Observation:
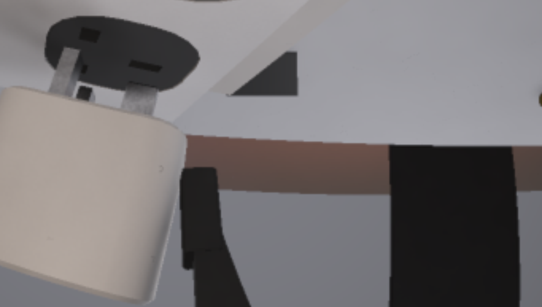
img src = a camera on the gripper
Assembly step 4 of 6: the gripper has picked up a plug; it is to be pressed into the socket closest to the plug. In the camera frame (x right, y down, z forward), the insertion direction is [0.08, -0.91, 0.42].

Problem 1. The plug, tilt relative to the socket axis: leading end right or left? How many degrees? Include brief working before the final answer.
Leading end at (116, 80)
50 mm back along its center line: (61, 269)
If it were straight, that would be at (89, 275)
The difference has a component of 28.5 px left
At about 4.26 px/mm, that's 28.5 / 4.26 = 6.7 mm
Its tail end leans asin(6.7 / 50) = 8° that way, so its leading end points right
Answer: right, 8°

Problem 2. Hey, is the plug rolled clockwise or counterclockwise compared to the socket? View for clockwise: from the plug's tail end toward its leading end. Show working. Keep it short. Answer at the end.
Across its leading end, its midline runs from (75, 71) to (158, 89)
Matched to the socket, that would run from (74, 66) to (156, 94)
So it's rolled about 17° counterclockwise
Answer: counterclockwise

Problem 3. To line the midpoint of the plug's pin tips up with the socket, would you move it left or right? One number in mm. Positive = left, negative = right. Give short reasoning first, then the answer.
Leading end at (116, 80), socket at (118, 60)
Gap along the axis ≈ 5.9 mm
Pushed straight in, it lands at (119, 60)
Its miss has a component of 1.0 px right
Scale that way ≈ 3.73 px/mm
Offset = 1.0 / 3.73 = 0.3 mm
Answer: 0.3
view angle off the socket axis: 66°
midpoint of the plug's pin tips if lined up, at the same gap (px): (115, 80)
